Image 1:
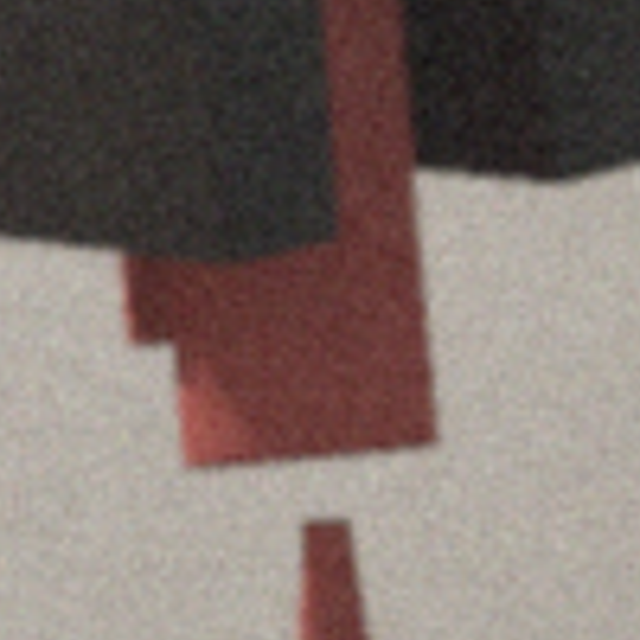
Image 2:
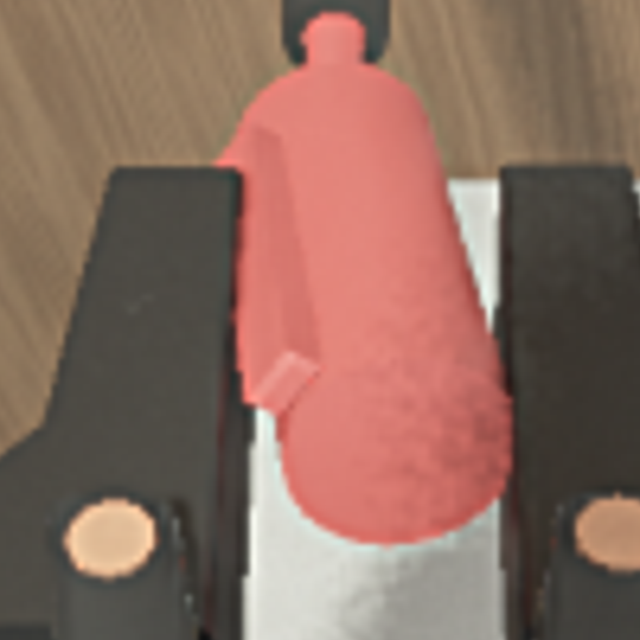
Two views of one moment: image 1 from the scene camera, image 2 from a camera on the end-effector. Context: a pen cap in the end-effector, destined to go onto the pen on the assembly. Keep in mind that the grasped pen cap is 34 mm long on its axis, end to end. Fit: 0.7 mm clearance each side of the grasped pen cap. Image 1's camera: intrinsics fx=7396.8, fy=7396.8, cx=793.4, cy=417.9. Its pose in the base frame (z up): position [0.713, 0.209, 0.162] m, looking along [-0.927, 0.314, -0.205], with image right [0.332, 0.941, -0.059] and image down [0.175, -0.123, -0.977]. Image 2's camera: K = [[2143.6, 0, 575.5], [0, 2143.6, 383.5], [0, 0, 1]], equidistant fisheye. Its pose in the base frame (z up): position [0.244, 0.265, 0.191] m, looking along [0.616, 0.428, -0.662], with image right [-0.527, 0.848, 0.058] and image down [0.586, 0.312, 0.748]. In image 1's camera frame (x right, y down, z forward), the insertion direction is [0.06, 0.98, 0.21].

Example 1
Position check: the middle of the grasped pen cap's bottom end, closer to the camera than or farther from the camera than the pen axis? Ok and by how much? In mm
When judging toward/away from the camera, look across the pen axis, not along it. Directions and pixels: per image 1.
Farther, 1 mm
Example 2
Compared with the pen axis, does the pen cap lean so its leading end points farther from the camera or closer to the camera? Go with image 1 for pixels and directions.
Closer
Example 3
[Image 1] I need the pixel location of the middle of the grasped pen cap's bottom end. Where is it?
(312, 458)
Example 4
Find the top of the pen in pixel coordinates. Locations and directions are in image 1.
(325, 522)
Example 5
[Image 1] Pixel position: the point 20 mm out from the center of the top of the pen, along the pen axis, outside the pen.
(298, 157)
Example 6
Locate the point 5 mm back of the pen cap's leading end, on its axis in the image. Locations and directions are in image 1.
(303, 366)
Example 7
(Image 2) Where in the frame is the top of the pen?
(331, 124)
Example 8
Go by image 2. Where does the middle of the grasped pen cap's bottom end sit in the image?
(333, 147)
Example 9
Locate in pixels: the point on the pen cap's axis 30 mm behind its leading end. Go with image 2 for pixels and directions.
(392, 411)
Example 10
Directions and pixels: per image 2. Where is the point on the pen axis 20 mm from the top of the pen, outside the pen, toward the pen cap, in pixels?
(325, 328)
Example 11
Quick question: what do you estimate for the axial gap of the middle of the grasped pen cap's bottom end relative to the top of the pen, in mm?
3 mm
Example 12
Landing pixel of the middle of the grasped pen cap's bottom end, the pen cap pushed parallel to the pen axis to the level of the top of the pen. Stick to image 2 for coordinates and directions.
(334, 115)
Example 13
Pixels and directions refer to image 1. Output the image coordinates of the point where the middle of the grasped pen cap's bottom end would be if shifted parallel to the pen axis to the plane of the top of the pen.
(316, 520)
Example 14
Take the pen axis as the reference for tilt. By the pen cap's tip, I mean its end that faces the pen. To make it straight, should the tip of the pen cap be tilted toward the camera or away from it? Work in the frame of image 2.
The tip should be tilted 11° toward the camera.
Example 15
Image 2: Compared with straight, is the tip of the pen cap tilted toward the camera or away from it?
The tip is tilted 11° away from the camera.
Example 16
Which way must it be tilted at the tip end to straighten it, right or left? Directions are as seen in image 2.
right
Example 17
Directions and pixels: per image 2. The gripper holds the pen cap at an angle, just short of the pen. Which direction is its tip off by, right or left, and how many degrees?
Left, 8 degrees
